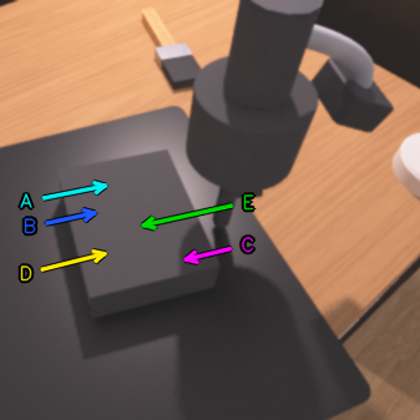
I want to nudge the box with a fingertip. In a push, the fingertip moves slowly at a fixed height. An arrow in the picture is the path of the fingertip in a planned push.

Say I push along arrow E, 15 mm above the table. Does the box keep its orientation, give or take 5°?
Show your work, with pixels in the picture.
The push goes from [231, 205] to [143, 225].
In the picture, it goes mostly left.
The center of mass is at [133, 226].
The push's line passes through the center of mass.
Pushing left, through the center of mass, slides it with almost no turn.
Answer: Yes
